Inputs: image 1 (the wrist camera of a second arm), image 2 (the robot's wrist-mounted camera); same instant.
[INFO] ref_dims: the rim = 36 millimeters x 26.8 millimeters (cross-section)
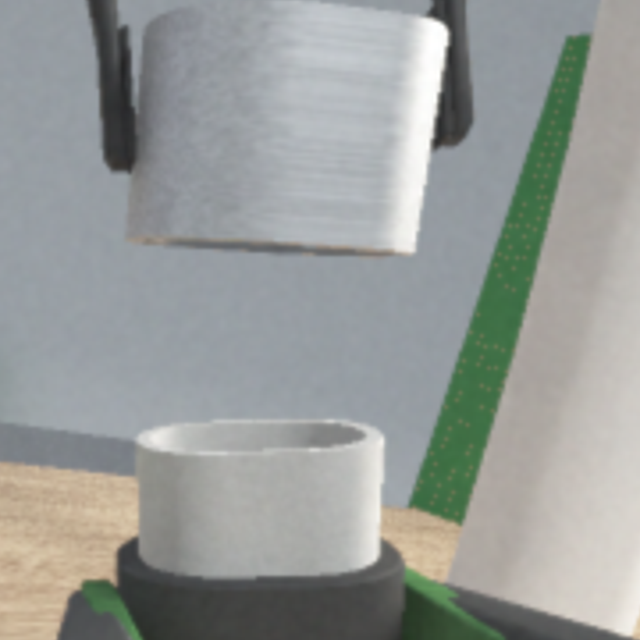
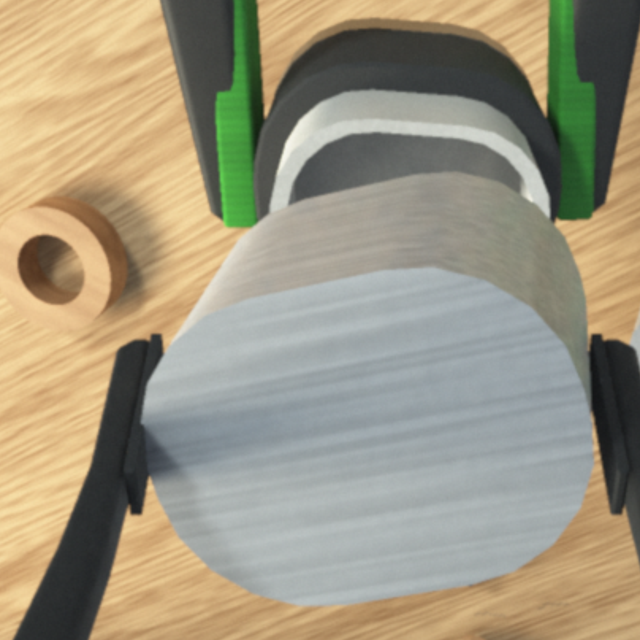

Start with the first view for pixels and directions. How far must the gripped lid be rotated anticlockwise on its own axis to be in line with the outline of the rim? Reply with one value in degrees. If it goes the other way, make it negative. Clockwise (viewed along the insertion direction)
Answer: -19

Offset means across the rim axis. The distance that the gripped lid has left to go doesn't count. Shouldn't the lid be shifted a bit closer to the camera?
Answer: Yes

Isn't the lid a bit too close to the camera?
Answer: No

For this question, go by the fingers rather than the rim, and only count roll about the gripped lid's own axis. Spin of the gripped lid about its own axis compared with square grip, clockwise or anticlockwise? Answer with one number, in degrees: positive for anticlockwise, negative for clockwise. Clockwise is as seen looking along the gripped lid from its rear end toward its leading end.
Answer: 15

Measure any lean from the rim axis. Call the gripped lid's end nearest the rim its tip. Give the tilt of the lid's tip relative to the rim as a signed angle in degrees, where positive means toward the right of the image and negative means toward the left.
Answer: -6°

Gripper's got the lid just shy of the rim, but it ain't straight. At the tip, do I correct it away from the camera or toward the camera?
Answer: Away

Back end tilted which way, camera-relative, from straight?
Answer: Away from the camera.

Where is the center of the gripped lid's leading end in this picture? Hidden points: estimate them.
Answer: (265, 248)

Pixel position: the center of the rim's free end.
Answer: (256, 435)

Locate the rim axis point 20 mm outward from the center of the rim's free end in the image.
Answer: (257, 302)

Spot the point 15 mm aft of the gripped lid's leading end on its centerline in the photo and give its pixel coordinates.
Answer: (278, 141)

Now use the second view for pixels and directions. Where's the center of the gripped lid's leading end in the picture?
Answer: (398, 322)

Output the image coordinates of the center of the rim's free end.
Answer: (409, 224)

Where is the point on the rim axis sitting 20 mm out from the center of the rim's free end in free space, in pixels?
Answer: (412, 274)

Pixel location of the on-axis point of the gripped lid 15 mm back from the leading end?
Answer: (381, 379)

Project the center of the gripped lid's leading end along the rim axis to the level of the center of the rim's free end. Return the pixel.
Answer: (396, 246)

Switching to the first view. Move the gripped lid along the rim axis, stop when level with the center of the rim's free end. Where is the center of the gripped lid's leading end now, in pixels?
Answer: (262, 431)

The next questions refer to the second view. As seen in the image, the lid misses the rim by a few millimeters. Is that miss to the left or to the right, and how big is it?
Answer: To the left, 2 mm

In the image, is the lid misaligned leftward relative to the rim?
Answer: Yes
